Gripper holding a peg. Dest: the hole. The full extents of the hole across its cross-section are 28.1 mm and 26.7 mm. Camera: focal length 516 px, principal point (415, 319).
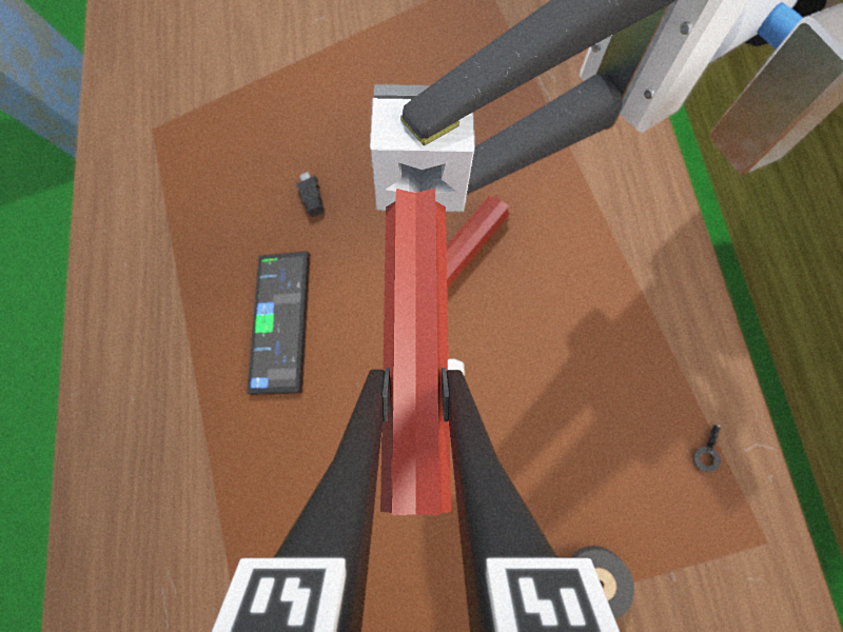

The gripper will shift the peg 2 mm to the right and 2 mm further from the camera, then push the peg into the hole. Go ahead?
No. Swing the peg's back end 6 degrees nearer to the camera, pivoting on its tip. Then make that move, and push it straight in.
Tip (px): (415, 201)
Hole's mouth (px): (421, 183)
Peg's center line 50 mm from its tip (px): (415, 330)
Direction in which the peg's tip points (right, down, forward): [0.00, -0.96, 0.28]
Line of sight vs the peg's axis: 61 degrees
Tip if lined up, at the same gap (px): (421, 204)
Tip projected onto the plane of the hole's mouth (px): (416, 180)
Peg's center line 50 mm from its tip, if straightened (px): (413, 326)
